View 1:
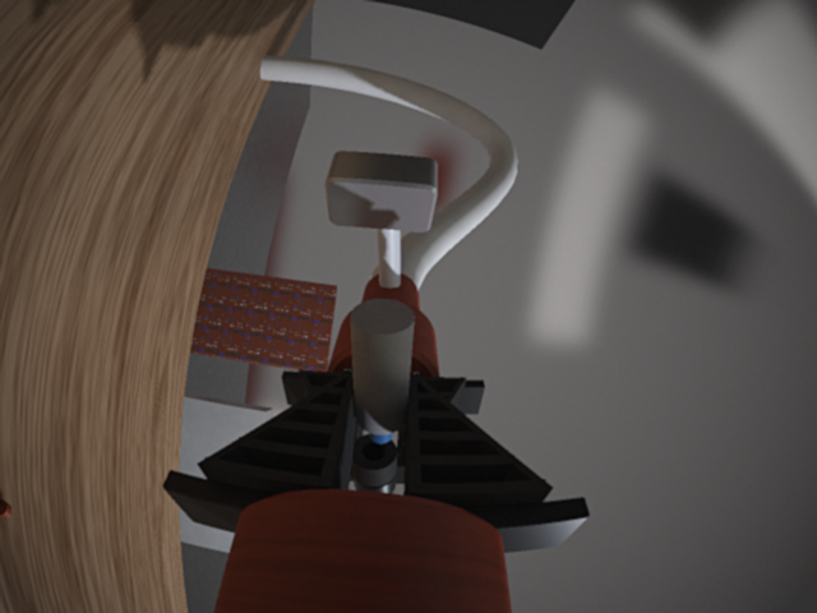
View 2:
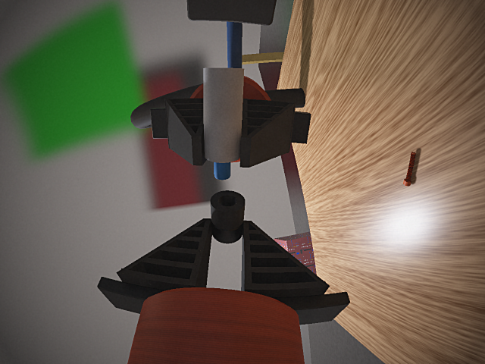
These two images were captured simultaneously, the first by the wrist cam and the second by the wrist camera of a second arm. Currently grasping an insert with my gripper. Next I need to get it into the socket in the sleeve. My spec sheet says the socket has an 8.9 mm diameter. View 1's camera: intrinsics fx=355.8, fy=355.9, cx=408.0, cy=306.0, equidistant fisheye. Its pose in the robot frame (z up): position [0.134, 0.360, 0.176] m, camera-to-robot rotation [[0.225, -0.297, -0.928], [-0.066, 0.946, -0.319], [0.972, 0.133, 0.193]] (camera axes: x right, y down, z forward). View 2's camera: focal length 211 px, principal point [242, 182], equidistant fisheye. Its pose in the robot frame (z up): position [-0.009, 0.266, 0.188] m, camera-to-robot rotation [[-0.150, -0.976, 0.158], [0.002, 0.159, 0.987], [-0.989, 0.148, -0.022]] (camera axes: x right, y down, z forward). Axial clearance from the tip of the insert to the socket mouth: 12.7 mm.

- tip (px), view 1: [380, 435]
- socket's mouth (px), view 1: [373, 451]
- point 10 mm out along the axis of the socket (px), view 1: [373, 434]
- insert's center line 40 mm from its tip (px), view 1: [381, 343]
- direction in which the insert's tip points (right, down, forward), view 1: [-0.06, 0.84, 0.53]
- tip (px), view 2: [222, 176]
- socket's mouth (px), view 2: [227, 200]
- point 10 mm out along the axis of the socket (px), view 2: [228, 183]
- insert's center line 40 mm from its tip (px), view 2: [223, 90]
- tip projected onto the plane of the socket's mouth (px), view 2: [222, 197]
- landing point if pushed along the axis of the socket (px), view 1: [381, 456]
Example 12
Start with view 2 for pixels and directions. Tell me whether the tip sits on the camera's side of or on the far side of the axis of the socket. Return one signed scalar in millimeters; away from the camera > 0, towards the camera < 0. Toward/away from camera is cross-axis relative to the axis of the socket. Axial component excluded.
3
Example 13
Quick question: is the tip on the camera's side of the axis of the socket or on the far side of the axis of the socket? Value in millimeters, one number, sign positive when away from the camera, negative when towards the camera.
3
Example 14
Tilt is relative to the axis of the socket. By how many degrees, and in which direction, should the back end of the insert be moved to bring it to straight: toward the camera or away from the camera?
3°, toward the camera
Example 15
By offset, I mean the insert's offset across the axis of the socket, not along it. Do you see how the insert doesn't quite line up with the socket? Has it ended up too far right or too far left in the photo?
It's ended up too far left.
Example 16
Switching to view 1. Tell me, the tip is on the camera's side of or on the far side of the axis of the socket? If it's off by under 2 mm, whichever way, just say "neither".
camera's side
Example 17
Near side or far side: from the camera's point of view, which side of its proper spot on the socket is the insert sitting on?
Near side
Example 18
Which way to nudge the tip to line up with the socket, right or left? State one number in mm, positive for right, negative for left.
-3
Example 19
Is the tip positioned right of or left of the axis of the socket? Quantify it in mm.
right, 3 mm
